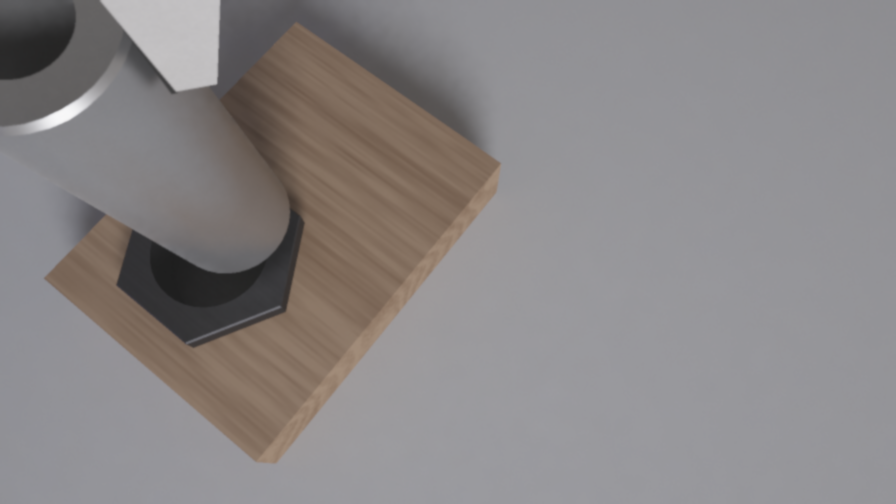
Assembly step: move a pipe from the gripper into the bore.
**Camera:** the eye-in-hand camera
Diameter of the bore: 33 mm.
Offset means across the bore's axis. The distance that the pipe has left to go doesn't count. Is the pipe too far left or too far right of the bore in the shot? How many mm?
Right, 6.9 mm

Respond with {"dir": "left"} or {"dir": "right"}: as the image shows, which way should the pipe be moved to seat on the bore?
{"dir": "left"}

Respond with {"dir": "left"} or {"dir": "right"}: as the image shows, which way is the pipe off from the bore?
{"dir": "right"}

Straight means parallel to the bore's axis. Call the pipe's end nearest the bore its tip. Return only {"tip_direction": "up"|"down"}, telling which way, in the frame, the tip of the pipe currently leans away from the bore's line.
{"tip_direction": "up"}

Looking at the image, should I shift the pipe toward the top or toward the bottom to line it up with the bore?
Shift it toward the bottom of the image.

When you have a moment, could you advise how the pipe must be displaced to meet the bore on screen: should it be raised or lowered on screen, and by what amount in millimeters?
Lowered, 8.0 mm

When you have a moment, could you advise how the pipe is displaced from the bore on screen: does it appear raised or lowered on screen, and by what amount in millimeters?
Raised, 8.0 mm
